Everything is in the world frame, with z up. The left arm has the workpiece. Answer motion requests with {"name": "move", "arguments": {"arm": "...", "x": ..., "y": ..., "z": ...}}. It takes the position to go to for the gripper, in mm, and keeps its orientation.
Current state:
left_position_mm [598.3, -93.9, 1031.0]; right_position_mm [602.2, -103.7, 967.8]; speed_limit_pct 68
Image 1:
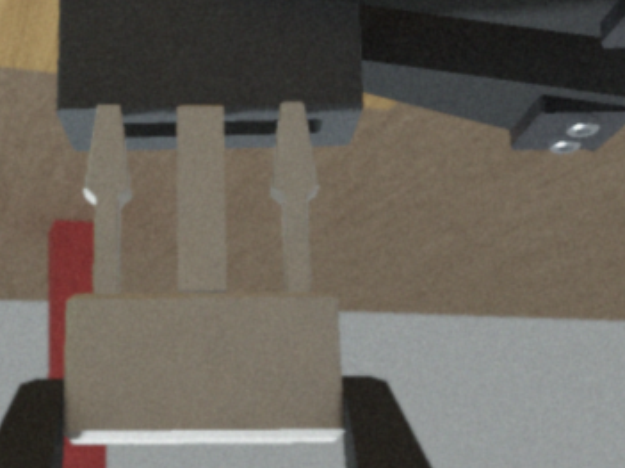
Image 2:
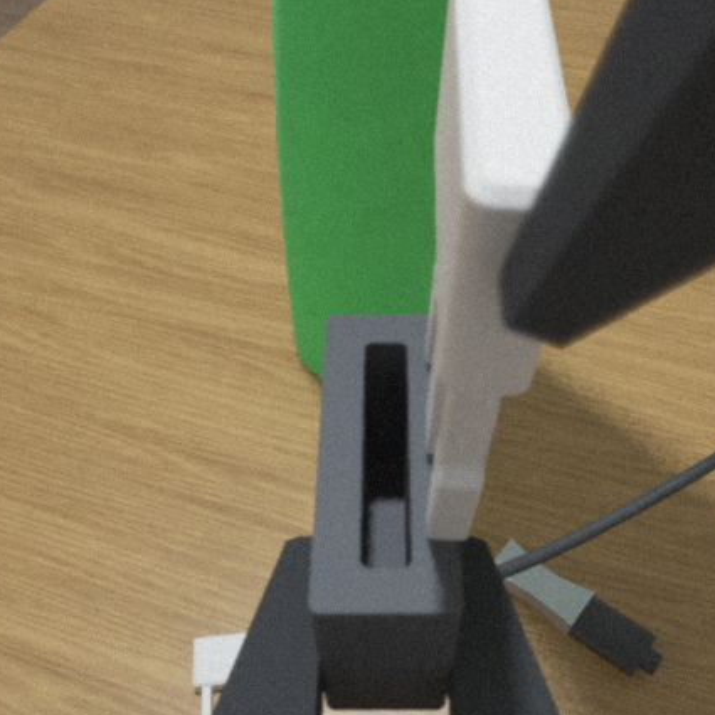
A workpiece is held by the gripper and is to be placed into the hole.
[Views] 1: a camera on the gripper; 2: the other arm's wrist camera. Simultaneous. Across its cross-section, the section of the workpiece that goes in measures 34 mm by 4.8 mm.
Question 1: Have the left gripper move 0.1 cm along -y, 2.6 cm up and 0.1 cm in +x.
{"name": "move", "arguments": {"arm": "left", "x": 599.3, "y": -94.9, "z": 1057.0}}
